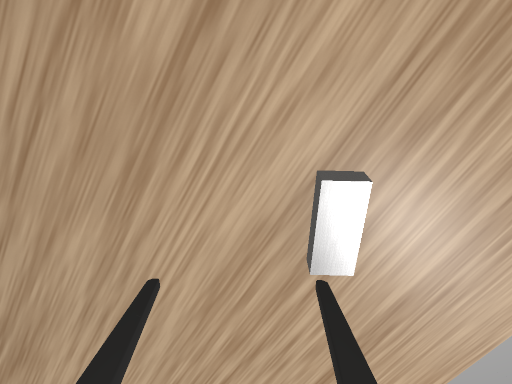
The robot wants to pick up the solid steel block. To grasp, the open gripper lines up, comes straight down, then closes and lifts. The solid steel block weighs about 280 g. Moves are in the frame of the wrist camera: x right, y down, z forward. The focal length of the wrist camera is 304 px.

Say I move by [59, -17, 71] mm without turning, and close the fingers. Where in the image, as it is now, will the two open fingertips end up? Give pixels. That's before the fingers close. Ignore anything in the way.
[280, 225] and [382, 226]

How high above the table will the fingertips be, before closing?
5 mm

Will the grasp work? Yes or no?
Yes
